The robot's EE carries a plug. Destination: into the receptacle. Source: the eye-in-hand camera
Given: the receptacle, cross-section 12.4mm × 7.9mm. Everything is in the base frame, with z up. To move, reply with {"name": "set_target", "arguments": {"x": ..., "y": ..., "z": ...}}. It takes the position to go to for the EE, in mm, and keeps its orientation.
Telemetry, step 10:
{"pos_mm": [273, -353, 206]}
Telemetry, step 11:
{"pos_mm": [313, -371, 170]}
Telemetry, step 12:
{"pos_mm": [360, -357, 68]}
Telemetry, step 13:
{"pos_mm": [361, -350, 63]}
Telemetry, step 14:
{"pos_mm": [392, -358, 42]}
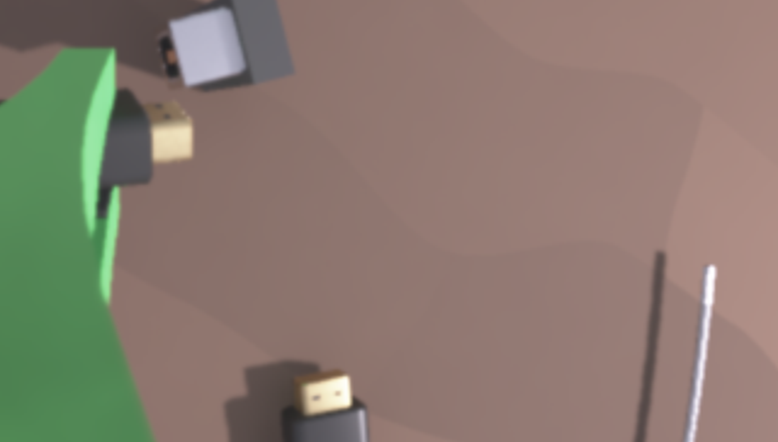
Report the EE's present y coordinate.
-358
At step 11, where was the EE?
[313, -371, 170]
